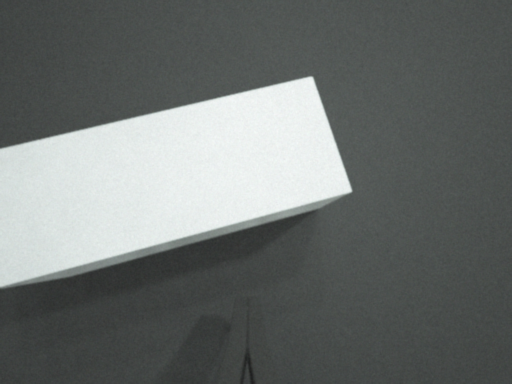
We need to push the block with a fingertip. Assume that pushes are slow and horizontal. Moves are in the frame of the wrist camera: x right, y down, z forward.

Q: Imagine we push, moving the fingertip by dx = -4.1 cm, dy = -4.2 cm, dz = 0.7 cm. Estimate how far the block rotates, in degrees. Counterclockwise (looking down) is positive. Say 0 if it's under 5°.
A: -24

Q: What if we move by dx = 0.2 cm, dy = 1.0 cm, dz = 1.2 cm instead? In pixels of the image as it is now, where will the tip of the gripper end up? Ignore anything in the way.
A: [253, 318]

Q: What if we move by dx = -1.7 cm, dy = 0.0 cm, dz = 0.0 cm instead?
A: [201, 304]
